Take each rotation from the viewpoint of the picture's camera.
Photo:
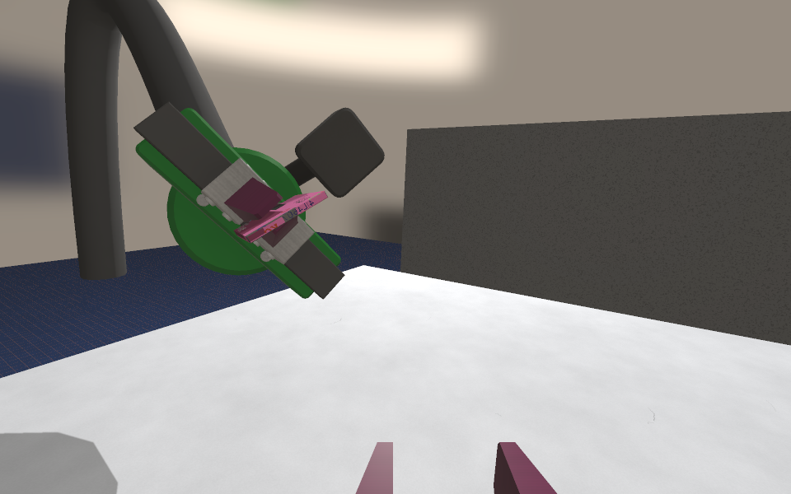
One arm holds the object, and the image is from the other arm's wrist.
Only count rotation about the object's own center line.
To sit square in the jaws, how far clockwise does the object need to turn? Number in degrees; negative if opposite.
-14
